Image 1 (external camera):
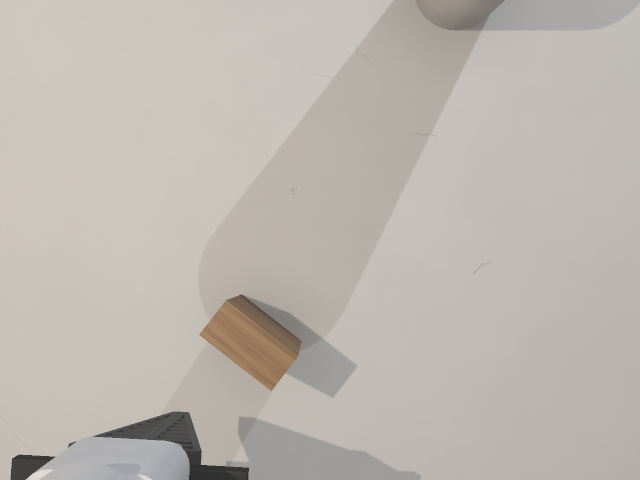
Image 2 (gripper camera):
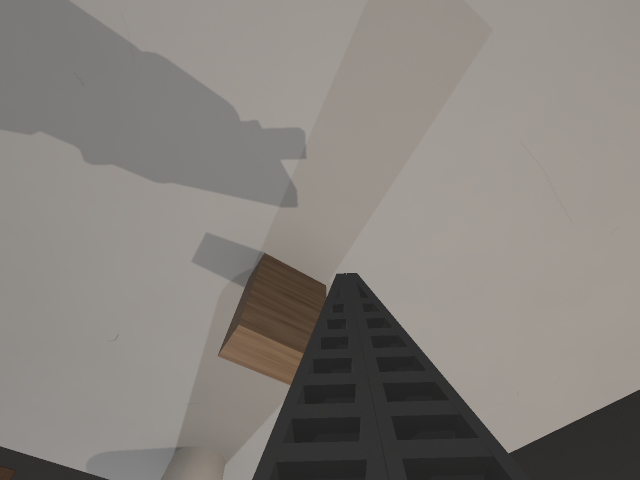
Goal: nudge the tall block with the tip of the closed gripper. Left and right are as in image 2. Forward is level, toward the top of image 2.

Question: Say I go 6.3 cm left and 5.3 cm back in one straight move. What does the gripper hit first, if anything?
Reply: The tall block
